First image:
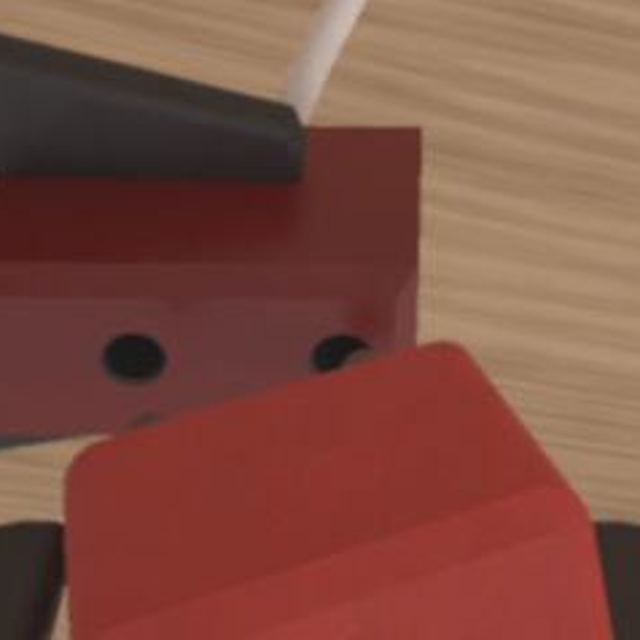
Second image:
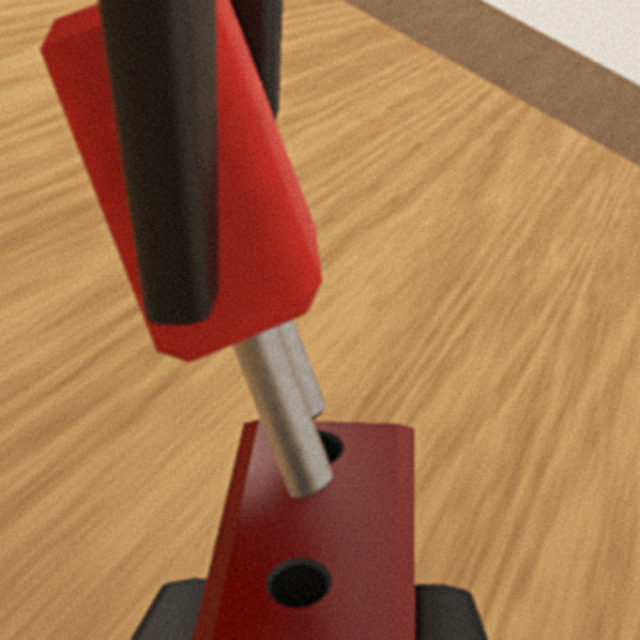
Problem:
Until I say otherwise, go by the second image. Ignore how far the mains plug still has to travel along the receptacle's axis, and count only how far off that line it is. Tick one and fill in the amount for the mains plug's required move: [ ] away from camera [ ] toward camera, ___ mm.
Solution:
Toward camera, 2.3 mm

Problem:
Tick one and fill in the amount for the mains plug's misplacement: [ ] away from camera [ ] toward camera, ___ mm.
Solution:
Away from camera, 2.3 mm

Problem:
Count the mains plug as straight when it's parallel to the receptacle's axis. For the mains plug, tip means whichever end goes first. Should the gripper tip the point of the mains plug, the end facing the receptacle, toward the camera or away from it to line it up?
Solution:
Away from it

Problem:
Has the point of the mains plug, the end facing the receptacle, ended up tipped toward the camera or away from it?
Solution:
Toward the camera

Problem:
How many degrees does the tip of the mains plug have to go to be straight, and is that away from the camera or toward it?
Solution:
16°, away from the camera

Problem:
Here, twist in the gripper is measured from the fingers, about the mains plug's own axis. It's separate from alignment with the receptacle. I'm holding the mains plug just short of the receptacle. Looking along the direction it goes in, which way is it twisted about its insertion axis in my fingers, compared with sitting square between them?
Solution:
Counterclockwise

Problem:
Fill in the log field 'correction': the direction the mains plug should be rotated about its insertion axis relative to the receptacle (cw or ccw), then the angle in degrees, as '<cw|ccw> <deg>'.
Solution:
cw 9

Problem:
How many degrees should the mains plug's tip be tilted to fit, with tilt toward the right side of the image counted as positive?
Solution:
-22°

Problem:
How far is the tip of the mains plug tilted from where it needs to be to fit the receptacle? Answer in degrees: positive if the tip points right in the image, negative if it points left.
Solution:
+22°
